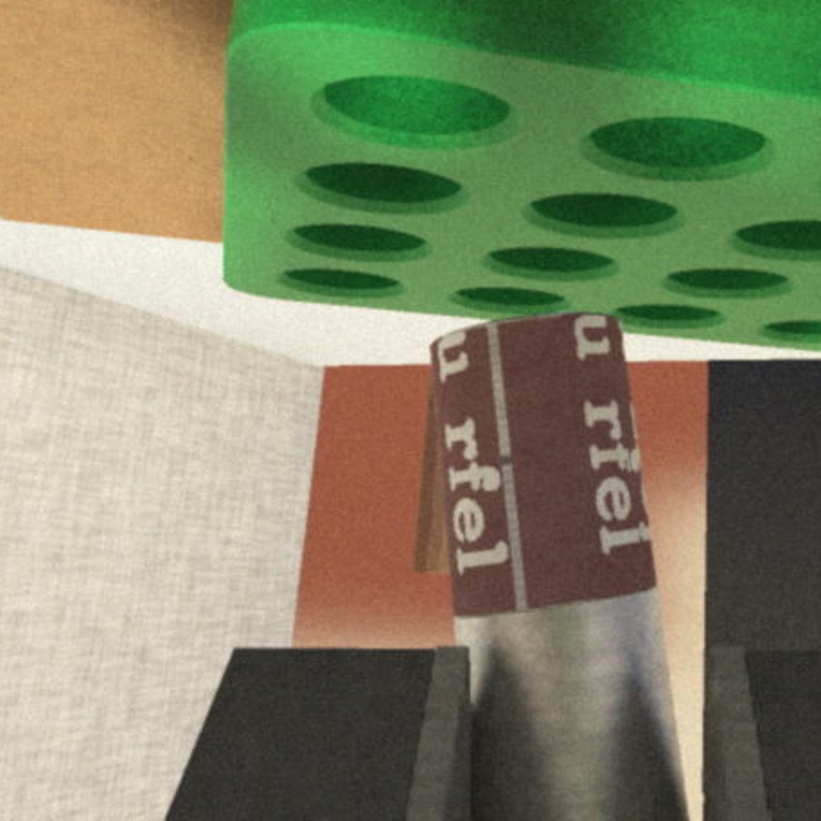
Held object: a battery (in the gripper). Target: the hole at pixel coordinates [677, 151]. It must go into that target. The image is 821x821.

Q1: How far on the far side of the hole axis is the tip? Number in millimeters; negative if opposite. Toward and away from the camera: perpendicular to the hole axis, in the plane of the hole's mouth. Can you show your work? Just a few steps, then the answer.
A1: Tip at (525, 330), hole at (677, 151)
Gap along the axis ≈ 17.1 mm
Pushed straight in, it lands at (539, 115)
Its miss has a component of 29.8 px nearer to the camera
Scale that way ≈ 4.13 px/mm
Offset = 29.8 / 4.13 = 7.2 mm
Answer: -7.2
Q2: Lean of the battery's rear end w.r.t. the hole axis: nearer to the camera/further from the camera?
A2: Further
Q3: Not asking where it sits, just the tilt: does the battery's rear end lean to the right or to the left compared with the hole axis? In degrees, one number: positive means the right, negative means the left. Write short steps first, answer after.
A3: Tip at (525, 330)
30 mm back along its center line: (576, 773)
If it were straight, that would be at (495, 780)
The difference has a component of 79.3 px to the right
At about 15.01 px/mm, that's 79.3 / 15.01 = 5.3 mm
Its rear end leans asin(5.3 / 30) = 10° that way, so its tip points to the left
Answer: 10
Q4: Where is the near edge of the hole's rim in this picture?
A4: (683, 121)
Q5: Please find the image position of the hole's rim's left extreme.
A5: (590, 147)
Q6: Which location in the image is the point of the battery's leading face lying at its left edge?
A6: (429, 343)
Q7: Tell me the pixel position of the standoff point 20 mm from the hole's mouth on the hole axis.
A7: (671, 390)
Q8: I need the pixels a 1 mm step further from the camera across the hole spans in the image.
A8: 3.9
